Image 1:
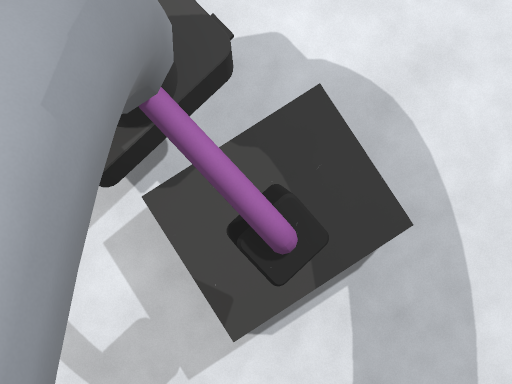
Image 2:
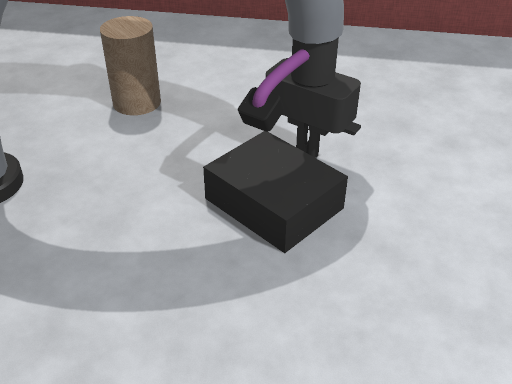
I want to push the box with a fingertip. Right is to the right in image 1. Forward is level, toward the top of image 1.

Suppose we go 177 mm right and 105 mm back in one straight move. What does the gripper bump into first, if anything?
The box
